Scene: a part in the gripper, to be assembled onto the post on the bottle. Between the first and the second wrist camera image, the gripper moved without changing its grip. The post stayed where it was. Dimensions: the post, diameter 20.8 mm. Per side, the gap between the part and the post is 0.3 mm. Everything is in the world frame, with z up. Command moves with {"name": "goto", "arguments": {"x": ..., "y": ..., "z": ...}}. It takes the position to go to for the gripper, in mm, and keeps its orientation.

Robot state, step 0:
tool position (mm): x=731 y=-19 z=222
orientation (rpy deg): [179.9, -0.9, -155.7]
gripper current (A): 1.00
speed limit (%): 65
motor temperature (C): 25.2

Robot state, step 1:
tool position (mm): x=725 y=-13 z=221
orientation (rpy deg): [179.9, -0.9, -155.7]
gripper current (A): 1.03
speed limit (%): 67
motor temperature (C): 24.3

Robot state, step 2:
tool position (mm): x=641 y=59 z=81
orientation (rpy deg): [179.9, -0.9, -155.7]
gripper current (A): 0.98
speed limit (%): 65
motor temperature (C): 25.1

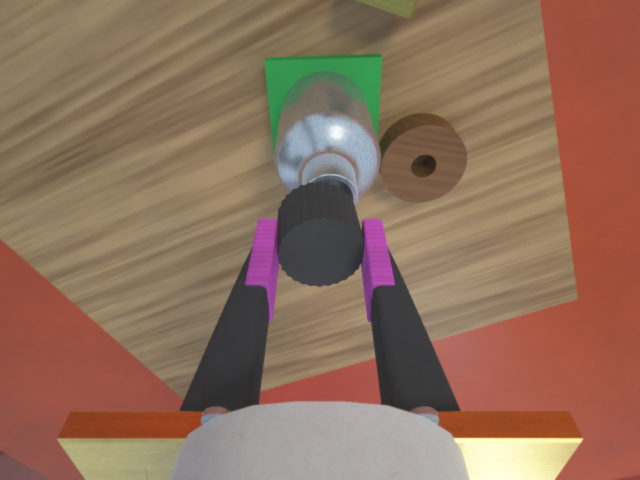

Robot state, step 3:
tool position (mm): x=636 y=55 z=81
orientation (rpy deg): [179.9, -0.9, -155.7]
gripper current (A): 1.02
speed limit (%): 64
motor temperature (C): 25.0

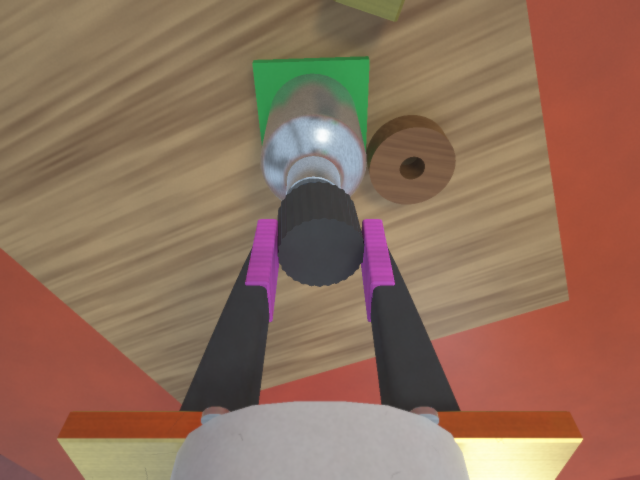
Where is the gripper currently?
x=636 y=55 z=81

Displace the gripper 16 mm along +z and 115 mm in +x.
{"name": "goto", "arguments": {"x": 751, "y": 55, "z": 97}}

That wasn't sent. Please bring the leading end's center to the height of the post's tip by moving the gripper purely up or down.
{"name": "goto", "arguments": {"x": 636, "y": 55, "z": 69}}

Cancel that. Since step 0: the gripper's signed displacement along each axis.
x=-95 y=74 z=-141
